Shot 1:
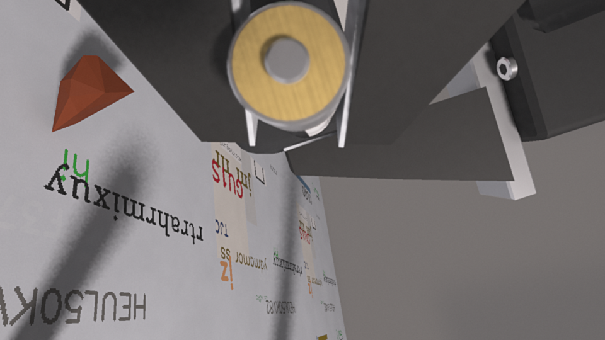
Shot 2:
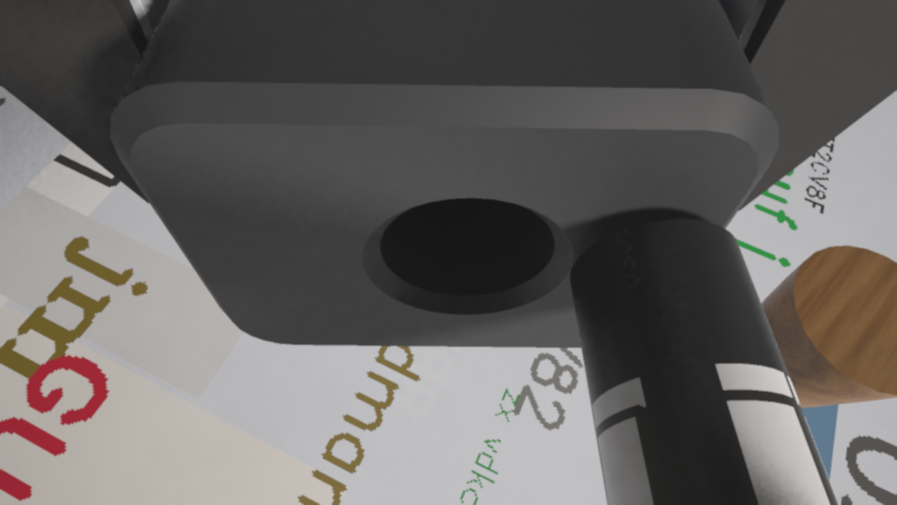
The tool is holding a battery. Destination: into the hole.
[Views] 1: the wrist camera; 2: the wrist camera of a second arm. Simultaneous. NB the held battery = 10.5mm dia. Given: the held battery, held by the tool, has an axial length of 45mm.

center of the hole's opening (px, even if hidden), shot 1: [279, 58]
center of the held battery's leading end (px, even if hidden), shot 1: [305, 111]
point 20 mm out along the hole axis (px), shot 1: [265, 24]
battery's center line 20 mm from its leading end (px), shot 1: [301, 99]
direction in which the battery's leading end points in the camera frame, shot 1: [0.04, -0.06, 1.00]
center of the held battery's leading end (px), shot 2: [650, 263]
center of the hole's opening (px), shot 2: [467, 265]
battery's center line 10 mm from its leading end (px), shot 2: [690, 415]
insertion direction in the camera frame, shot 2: [0.01, -0.82, 0.57]
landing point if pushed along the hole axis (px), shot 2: [647, 253]
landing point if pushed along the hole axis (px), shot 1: [305, 112]
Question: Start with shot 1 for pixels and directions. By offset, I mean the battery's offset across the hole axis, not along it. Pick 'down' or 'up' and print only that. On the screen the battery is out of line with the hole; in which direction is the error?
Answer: down
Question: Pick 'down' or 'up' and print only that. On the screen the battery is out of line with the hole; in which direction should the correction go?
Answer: up
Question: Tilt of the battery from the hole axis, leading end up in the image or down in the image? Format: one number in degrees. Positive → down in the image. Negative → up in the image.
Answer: -1
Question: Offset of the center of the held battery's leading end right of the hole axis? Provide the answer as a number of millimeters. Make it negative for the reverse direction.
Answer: 5.2
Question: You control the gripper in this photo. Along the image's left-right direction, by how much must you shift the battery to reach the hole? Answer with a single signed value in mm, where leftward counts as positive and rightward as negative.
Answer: +5.2 mm
